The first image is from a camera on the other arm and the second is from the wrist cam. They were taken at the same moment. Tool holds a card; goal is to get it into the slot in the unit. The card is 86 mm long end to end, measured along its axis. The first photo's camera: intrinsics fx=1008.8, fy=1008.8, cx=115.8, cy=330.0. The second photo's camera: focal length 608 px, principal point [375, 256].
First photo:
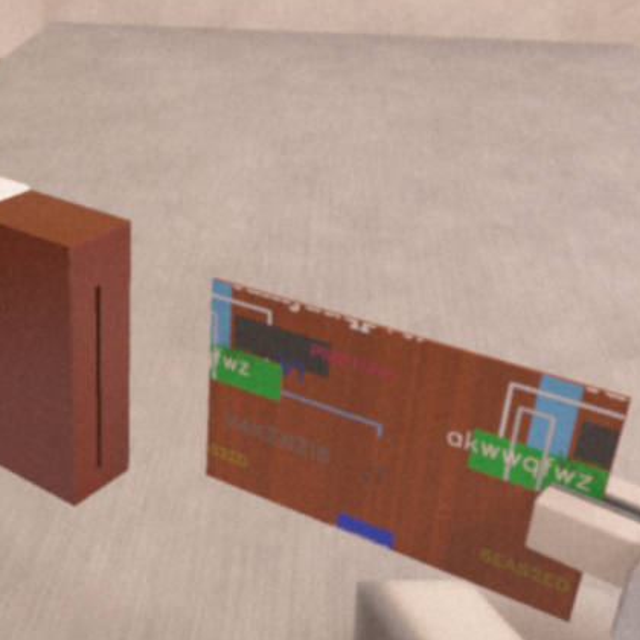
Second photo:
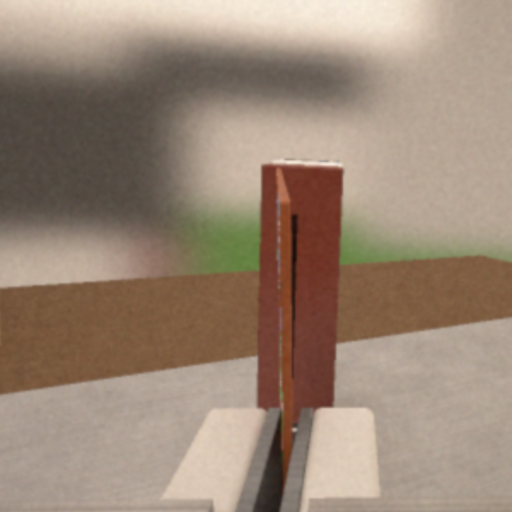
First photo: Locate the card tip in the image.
[209, 381]
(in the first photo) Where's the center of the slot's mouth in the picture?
[98, 381]
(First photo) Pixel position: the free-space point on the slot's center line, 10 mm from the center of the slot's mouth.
[127, 394]
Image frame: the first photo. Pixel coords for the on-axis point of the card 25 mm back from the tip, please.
[306, 415]
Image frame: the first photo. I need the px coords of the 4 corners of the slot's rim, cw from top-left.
[95, 289], [100, 287], [101, 465], [97, 468]
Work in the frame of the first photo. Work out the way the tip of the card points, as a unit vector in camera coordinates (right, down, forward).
[-0.81, -0.27, 0.52]
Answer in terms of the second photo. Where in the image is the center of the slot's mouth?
[291, 308]
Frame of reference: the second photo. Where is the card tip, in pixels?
[280, 287]
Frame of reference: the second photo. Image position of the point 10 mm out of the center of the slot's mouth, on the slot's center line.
[289, 318]
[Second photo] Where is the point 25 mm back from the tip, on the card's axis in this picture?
[281, 317]
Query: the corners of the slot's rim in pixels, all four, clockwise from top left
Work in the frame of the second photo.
[291, 216], [297, 216], [292, 397], [286, 397]
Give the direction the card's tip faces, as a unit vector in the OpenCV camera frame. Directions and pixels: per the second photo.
[-0.16, -0.17, 0.97]
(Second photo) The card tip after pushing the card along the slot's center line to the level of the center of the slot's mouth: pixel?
[289, 260]
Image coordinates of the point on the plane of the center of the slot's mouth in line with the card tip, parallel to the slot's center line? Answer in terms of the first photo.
[95, 335]
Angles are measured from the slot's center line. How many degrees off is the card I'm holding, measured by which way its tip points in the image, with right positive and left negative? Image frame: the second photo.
-5°
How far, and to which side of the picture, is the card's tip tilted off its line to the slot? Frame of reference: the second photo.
5° to the left
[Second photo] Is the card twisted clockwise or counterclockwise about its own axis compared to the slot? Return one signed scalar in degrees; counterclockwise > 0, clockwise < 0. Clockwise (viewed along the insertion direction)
2
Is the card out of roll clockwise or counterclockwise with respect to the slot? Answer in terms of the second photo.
Counterclockwise
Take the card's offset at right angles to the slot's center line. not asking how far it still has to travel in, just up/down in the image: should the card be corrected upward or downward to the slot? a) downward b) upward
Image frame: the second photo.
a
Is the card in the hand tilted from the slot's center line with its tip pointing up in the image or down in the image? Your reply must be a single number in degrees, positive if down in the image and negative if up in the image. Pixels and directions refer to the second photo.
-1
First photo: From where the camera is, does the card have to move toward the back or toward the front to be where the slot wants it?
back
